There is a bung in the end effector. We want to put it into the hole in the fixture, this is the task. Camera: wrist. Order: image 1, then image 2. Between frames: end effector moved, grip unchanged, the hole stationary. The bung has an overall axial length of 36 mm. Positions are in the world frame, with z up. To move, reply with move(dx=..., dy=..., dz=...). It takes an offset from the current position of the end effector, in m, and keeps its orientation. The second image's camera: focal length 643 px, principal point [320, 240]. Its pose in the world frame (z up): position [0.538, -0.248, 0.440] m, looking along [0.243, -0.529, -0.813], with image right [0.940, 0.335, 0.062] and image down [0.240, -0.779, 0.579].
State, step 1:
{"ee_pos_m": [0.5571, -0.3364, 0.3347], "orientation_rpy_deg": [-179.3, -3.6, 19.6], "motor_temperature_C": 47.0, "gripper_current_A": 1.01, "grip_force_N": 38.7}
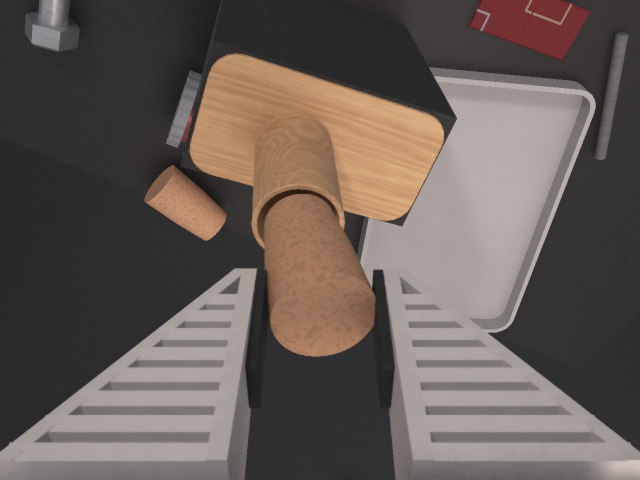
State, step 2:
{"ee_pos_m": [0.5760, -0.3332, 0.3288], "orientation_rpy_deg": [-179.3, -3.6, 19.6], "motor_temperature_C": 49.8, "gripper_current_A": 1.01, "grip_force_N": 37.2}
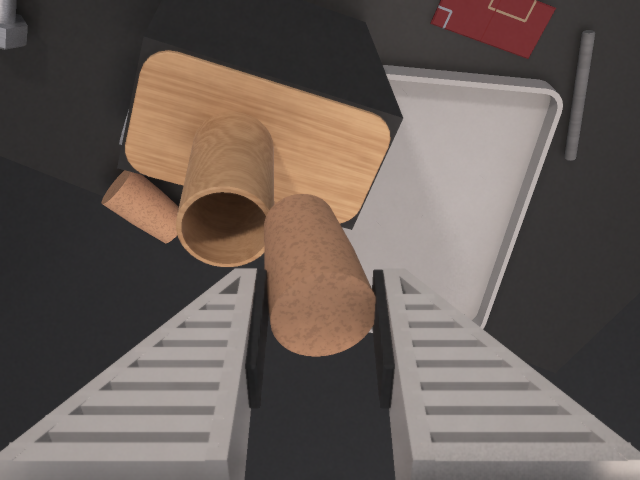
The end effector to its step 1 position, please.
move(dx=-0.0189, dy=-0.0032, dz=0.0059)
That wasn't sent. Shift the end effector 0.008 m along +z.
move(dx=0.0000, dy=0.0000, dz=0.0080)
